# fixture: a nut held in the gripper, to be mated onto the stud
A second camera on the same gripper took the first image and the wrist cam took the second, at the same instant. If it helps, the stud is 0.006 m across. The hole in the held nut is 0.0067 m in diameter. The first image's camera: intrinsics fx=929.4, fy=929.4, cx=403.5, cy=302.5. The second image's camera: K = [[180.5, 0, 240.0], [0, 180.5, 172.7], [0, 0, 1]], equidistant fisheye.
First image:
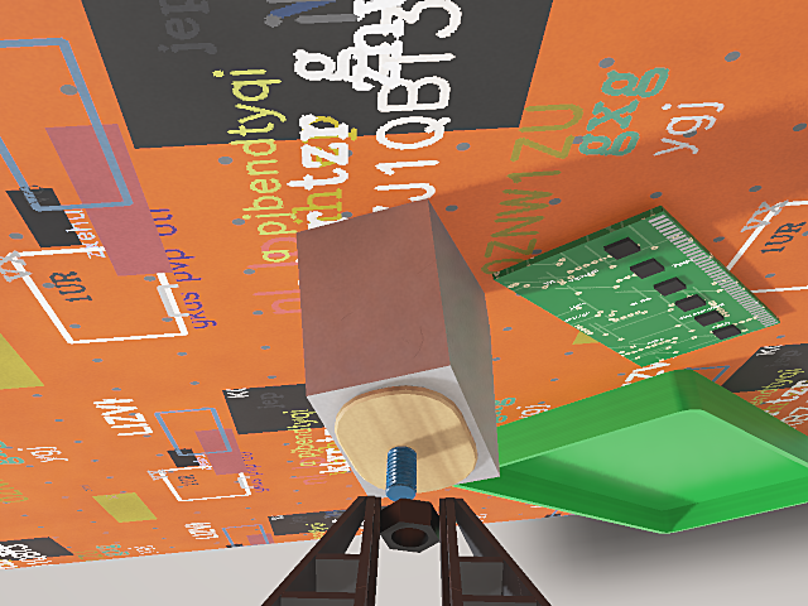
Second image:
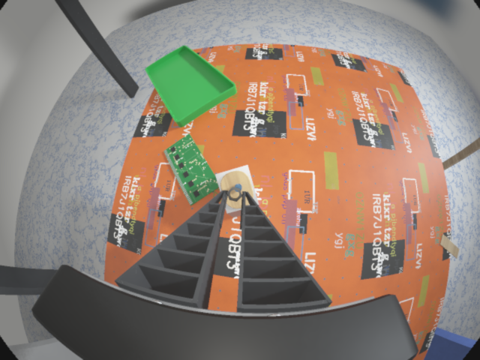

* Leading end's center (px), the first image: (410, 512)
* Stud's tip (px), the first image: (400, 494)
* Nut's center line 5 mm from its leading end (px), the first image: (409, 537)
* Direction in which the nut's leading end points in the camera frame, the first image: [0.03, -0.71, 0.70]
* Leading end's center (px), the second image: (234, 193)
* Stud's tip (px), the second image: (237, 188)
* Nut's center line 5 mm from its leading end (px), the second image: (234, 194)
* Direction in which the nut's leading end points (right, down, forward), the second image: [0.01, 0.00, 1.00]
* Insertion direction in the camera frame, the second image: [0.02, -0.04, 1.00]
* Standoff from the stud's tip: 6.4 mm
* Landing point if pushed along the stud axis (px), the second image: (235, 192)
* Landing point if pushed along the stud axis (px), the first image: (411, 484)
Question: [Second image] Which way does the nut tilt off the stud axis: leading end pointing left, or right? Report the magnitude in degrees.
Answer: Left, 0.8°
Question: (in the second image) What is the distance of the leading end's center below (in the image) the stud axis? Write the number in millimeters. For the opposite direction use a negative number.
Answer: 3.2
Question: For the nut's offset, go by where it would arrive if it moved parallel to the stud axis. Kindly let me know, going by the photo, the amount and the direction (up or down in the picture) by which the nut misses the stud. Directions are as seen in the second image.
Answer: Down, 3.2 mm
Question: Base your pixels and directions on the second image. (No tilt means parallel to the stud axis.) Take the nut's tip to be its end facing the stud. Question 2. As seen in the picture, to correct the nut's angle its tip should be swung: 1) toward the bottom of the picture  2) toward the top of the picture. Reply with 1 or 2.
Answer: 2
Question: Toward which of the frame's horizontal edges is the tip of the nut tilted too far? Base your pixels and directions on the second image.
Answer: Toward the bottom edge
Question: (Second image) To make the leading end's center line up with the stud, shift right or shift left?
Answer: Right
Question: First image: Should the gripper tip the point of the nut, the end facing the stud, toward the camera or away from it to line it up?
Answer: Away from it
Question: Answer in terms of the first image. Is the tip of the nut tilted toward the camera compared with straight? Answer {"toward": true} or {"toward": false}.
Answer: {"toward": true}
